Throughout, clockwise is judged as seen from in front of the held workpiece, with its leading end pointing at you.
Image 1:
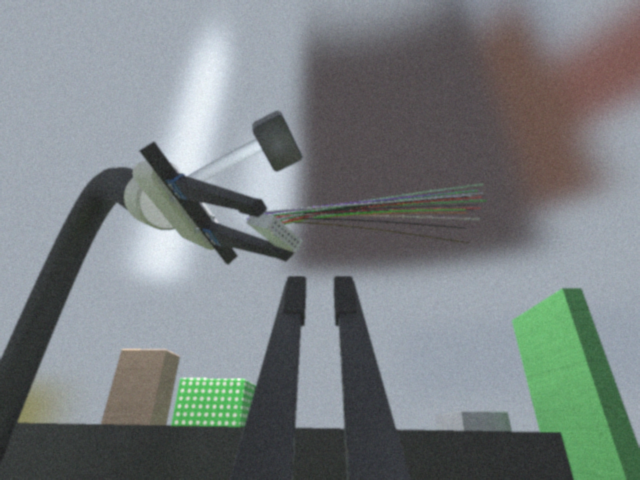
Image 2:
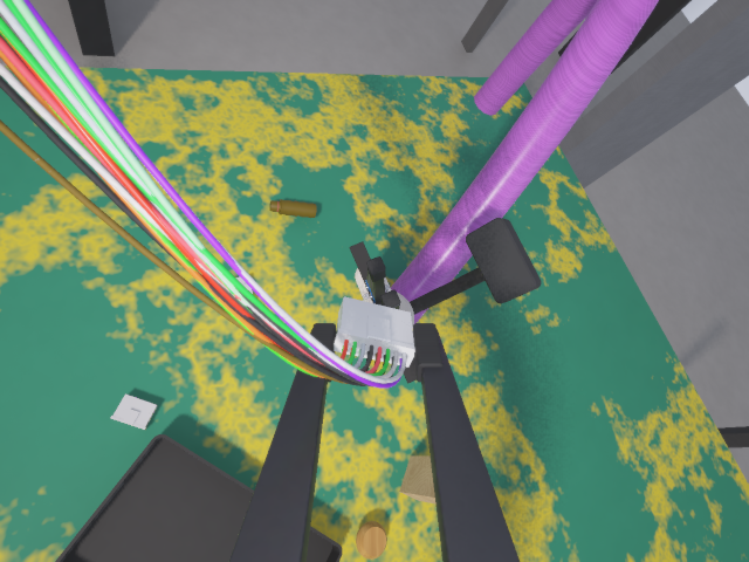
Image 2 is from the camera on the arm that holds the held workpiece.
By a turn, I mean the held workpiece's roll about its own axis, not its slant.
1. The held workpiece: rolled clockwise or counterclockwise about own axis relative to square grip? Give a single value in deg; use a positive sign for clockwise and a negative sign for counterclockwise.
-16.8

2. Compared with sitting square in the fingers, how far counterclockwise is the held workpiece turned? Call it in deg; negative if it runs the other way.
16.8
